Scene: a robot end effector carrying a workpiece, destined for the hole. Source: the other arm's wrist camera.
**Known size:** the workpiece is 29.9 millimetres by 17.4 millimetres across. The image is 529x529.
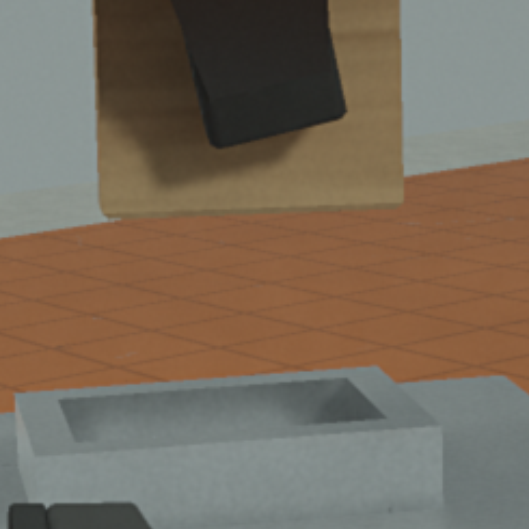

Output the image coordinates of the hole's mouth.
[216, 408]
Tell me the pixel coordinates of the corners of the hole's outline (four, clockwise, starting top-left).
[57, 399], [346, 377], [387, 418], [75, 442]
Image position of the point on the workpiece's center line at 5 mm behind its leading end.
[244, 161]
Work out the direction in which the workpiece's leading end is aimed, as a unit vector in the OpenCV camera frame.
[0.04, 0.99, 0.13]
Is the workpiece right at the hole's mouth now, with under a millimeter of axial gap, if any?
no
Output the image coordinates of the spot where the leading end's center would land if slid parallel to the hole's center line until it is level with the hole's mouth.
[253, 410]
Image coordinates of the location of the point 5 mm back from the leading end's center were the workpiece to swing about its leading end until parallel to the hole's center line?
[243, 162]
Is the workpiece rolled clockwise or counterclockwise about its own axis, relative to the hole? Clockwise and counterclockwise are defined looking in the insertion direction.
clockwise
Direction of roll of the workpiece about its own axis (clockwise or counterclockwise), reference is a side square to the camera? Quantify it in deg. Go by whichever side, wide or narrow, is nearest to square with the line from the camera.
4.7 degrees counterclockwise
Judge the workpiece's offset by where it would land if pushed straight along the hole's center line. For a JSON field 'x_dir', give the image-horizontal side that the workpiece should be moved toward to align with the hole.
left
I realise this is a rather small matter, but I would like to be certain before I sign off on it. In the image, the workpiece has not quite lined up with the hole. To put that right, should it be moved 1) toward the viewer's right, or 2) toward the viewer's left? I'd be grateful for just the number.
2
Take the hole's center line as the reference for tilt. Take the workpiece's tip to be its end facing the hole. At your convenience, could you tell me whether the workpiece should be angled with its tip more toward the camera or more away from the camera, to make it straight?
Away
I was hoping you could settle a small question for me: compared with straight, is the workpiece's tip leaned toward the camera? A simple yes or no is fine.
Yes
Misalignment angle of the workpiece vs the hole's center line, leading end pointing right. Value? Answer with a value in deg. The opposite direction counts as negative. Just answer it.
-0.7
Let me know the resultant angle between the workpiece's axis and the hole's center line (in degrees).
6.0
